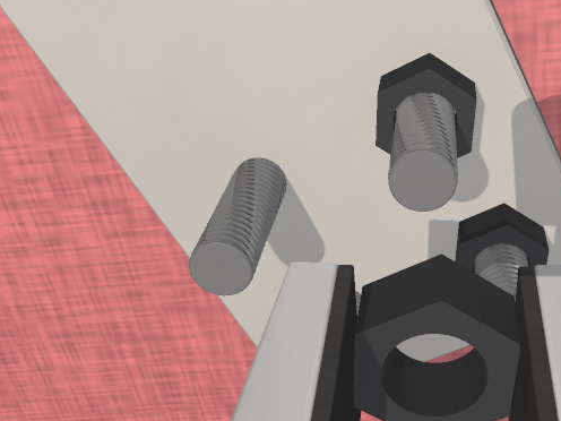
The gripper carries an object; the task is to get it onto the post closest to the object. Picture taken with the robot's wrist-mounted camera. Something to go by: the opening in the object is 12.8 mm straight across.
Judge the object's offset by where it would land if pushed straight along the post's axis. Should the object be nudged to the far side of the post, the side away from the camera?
No
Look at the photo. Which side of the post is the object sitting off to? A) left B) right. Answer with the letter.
B
